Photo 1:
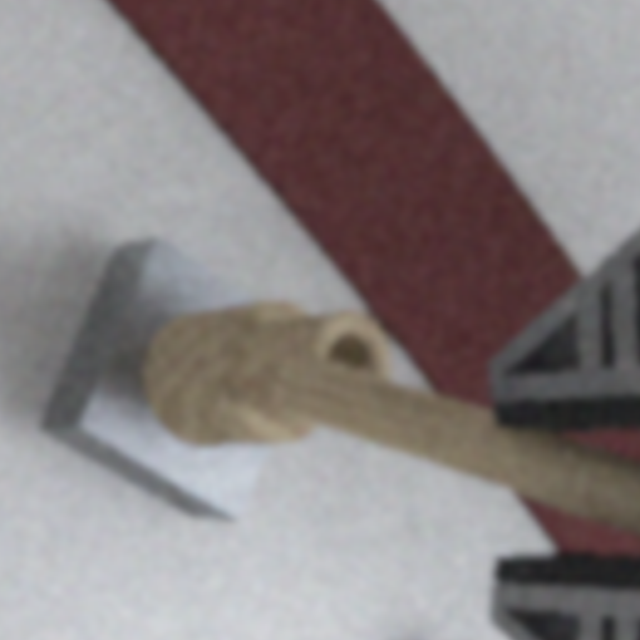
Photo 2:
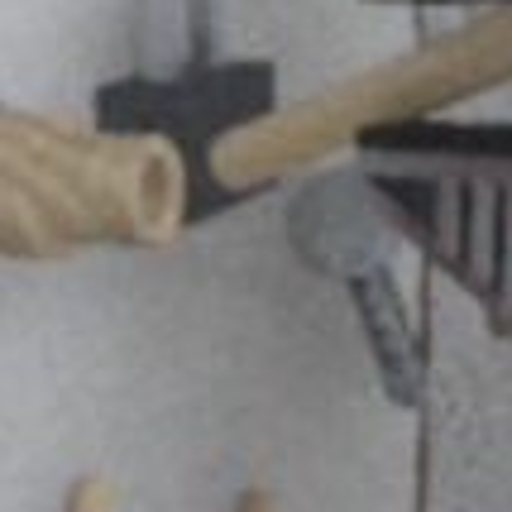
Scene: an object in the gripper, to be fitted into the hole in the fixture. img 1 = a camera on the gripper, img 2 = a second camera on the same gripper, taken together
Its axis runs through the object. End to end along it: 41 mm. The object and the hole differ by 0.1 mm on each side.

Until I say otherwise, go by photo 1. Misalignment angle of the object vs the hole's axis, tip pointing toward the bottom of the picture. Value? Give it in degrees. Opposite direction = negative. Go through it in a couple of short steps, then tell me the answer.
Tip at [289, 382]
30 mm back along its center line: [612, 489]
If it were straight, that would be at [552, 358]
The difference has a component of 141.6 px toward the bottom of the picture
At about 13.52 px/mm, that's 141.6 / 13.52 = 10.5 mm
Its rear end leans asin(10.5 / 30) = 20° that way, so its tip points toward the top of the picture
So: -20
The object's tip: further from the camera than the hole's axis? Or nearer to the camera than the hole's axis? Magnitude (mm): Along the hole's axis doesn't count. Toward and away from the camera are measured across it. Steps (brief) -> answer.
Photo 1: tip at [289, 382], hole at [355, 364]
Photo 2: tip at [230, 163], hole at [159, 192]
Let g be the gap along the axis, d the offset away from photo 1's camera, and s the offset downward in photo 1
s ≈ 1.0 mm
In photo 1 it looks -5.8 mm out along the axis: 0.67 g + 0.75 d = -5.8
In photo 2 it looks 6.5 mm out along the axis: 0.87 g - 0.48 d - 0.1 s = 6.5
Solving: g = 2.2 mm, d = -9.7 mm
So: nearer, 9.7 mm
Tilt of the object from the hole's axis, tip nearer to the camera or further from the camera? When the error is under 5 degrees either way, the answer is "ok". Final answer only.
nearer
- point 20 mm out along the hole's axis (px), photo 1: [516, 348]
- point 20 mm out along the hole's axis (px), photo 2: [368, 203]
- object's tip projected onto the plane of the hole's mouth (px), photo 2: [209, 162]
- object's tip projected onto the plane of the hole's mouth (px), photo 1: [273, 383]
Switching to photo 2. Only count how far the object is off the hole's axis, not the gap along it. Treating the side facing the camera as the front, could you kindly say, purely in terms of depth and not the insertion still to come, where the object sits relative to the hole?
Behind it
